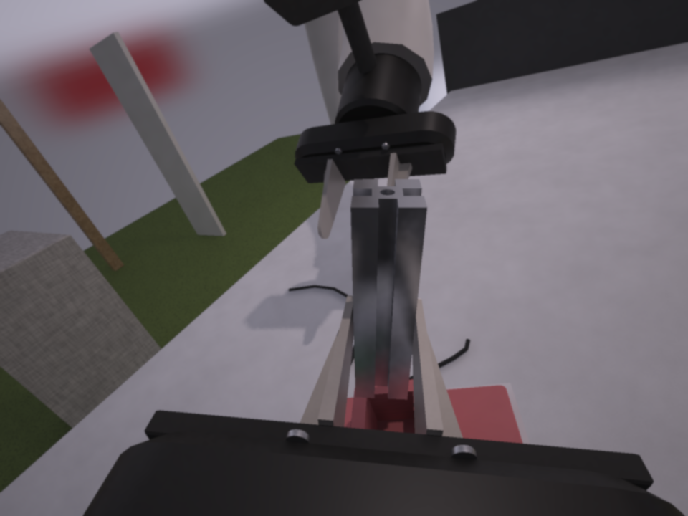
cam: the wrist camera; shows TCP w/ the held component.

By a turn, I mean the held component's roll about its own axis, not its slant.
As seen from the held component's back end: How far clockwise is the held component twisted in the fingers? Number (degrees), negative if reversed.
-3
